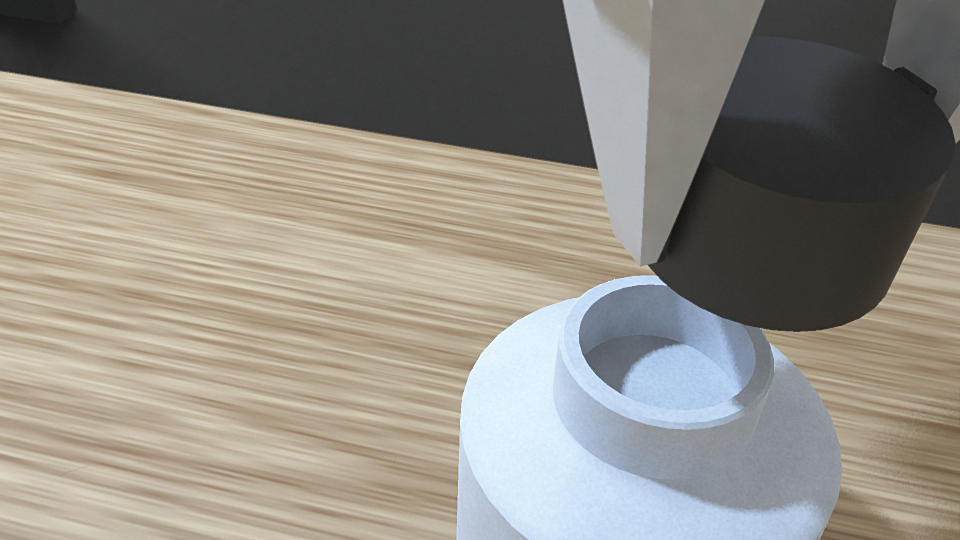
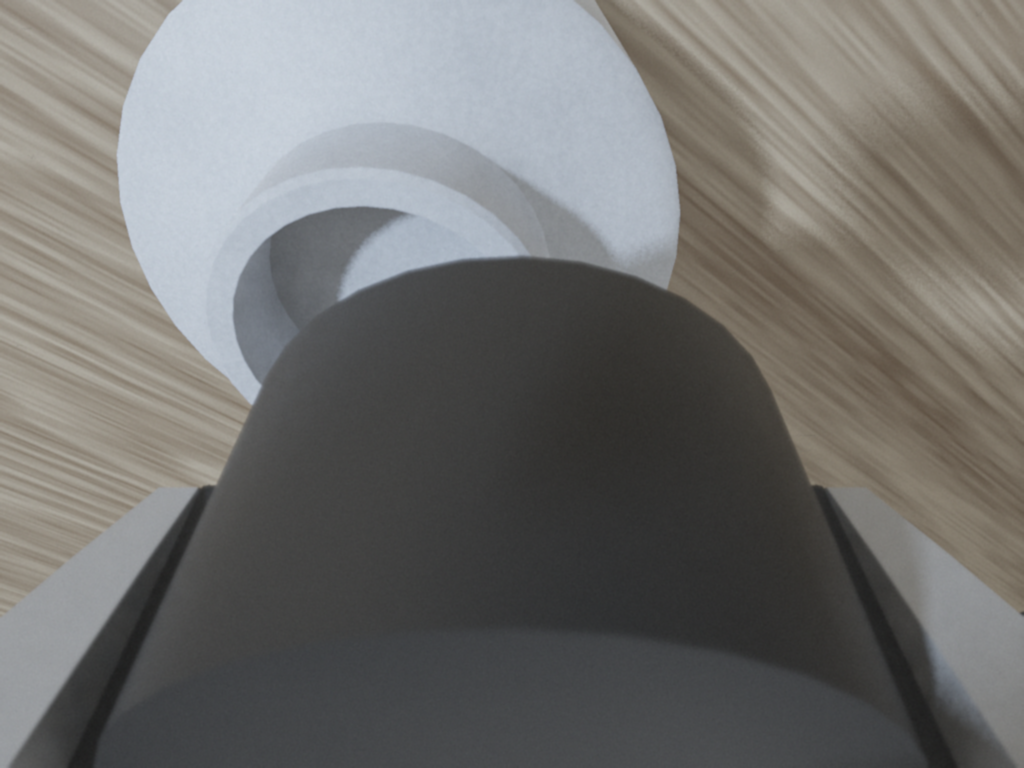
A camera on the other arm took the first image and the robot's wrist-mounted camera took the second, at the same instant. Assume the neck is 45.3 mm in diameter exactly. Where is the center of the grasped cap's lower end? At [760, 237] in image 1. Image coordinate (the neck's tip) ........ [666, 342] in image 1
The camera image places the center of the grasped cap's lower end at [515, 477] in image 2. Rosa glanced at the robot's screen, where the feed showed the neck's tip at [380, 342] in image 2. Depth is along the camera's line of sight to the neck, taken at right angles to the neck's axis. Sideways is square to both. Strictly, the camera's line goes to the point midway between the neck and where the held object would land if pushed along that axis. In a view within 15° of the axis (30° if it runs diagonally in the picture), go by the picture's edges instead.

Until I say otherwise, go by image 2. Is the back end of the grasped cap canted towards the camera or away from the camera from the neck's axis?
Away
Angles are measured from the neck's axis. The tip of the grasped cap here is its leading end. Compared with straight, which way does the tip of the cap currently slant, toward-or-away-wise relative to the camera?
Toward the camera
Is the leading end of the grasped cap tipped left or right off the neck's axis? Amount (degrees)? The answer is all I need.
Right, 0.4 degrees
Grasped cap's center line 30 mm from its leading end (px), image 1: [802, 112]
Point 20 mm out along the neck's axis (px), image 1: [683, 271]
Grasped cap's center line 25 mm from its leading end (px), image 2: [510, 741]
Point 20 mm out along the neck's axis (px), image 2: [351, 450]
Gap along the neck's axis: 23.8 mm
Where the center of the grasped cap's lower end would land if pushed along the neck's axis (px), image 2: [514, 343]
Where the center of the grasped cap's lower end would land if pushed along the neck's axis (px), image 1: [734, 322]
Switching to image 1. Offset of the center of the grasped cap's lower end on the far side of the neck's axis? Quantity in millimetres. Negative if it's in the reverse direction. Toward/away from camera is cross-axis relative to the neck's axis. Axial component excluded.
11.8
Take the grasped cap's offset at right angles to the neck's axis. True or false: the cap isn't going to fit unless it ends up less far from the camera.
True
